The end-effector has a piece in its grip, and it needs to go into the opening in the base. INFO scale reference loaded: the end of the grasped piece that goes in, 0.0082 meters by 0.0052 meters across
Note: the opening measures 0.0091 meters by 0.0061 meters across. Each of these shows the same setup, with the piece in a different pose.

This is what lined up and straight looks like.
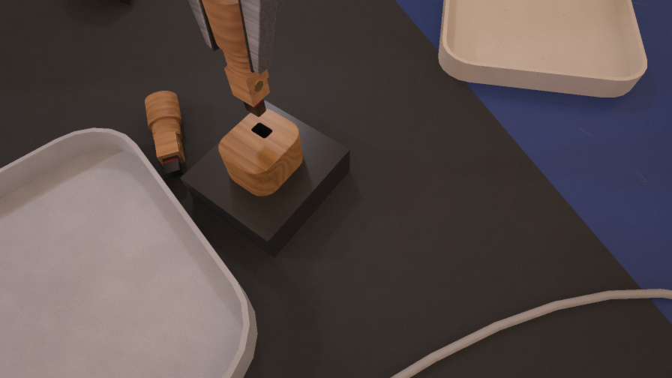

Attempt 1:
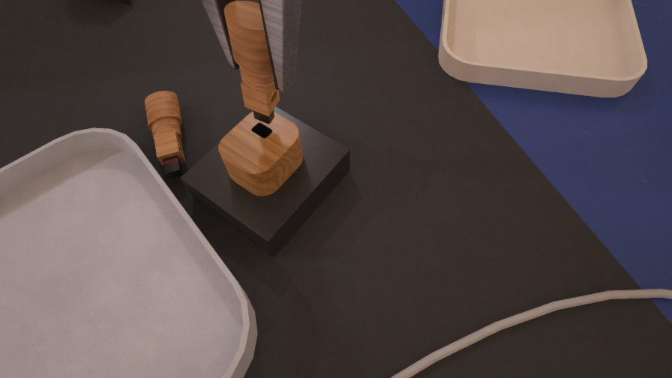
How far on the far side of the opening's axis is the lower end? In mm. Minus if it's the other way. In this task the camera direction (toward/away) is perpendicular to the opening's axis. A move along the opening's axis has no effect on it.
1.8

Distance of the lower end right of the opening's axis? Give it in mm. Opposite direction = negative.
2.6

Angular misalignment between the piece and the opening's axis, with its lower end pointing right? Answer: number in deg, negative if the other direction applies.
-4

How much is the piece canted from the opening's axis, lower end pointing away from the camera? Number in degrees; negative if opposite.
5

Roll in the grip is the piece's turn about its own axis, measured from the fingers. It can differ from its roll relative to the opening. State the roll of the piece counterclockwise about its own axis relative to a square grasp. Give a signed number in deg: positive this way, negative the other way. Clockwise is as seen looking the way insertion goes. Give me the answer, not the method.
14

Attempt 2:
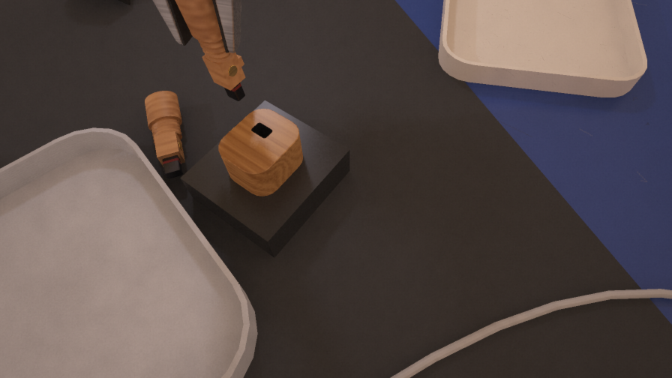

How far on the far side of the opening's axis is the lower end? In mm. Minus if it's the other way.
24.6

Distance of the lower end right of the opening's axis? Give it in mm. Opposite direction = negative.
-6.5

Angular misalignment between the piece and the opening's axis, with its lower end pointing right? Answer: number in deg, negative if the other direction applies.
5

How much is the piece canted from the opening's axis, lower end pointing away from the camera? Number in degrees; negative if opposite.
-5

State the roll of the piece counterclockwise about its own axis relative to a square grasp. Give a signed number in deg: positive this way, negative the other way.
-22

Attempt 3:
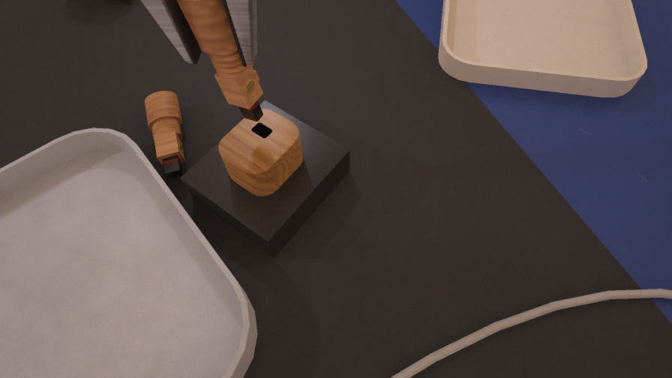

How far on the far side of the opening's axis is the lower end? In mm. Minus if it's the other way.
-1.1

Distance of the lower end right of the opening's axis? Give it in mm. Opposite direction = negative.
-1.7

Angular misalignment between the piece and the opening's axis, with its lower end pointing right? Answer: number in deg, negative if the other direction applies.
7

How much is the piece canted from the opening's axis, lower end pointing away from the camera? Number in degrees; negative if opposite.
-9

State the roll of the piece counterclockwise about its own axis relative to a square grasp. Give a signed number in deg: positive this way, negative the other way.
-21

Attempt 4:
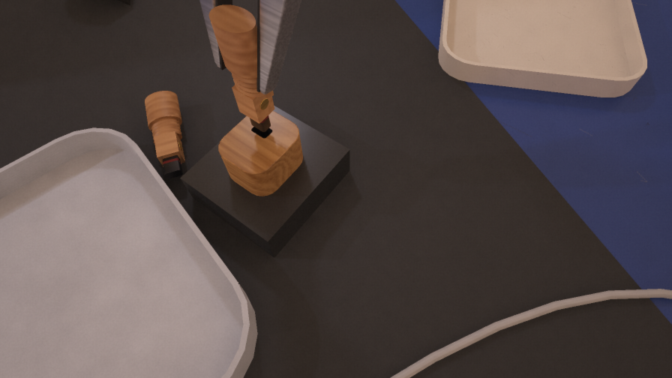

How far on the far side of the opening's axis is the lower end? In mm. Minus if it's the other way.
-0.2

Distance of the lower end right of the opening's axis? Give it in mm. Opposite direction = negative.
0.4

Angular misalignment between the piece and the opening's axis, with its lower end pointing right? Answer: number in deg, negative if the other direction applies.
0

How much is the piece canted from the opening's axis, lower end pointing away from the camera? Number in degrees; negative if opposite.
0

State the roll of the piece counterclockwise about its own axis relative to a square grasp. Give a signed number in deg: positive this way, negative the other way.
0

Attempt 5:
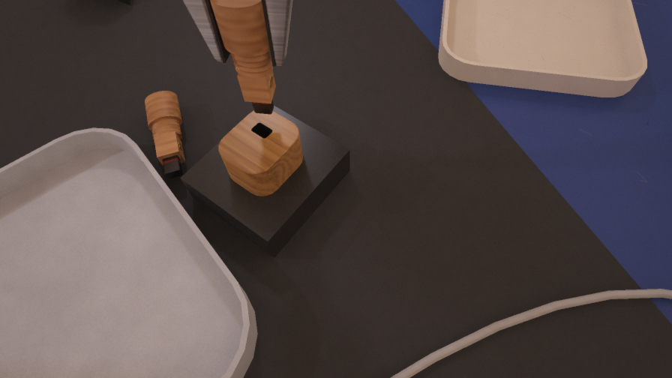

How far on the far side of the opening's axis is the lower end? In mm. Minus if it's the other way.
3.9

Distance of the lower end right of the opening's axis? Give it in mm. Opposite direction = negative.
3.5

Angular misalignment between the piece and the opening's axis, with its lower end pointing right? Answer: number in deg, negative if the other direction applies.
0

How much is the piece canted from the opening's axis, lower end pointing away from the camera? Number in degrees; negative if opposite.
0

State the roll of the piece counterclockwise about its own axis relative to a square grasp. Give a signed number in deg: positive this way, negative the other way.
0

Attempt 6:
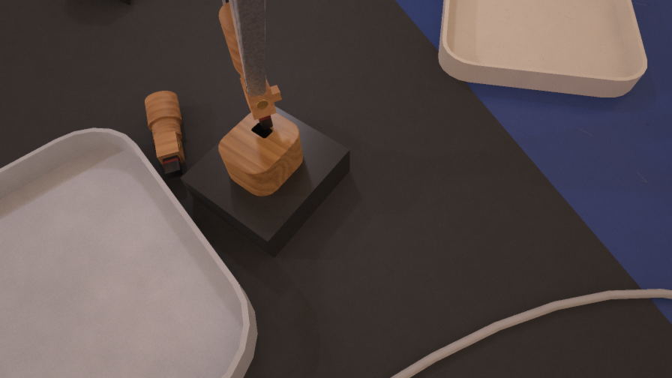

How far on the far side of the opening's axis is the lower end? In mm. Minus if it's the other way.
2.8

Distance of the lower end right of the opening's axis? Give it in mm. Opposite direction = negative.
2.6

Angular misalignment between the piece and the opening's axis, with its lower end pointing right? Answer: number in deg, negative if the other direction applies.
0

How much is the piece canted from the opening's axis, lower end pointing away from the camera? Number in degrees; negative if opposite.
0

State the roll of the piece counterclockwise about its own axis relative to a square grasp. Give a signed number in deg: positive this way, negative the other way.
3

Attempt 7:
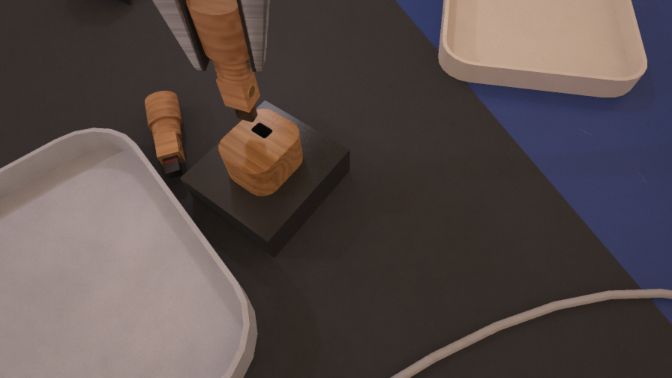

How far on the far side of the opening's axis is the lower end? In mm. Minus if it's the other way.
2.0

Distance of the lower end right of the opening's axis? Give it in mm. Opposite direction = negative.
-4.3

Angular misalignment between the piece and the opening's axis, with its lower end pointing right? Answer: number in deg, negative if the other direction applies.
0

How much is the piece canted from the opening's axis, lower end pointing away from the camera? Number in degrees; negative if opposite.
0

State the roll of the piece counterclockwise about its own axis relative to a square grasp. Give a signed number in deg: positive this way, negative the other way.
-18
